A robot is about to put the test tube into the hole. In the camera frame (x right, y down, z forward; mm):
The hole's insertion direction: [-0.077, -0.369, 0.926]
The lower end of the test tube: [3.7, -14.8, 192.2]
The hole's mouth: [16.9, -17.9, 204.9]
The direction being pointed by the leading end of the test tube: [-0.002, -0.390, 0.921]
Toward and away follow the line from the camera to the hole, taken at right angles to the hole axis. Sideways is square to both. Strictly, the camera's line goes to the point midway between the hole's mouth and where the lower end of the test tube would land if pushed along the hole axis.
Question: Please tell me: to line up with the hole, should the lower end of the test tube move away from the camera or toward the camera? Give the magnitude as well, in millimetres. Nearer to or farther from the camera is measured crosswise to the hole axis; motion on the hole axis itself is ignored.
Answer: Away, 7 mm

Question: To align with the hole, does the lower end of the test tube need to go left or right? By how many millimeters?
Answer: Right, 12 mm

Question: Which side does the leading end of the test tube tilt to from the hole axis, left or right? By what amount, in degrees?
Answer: Right, 4°
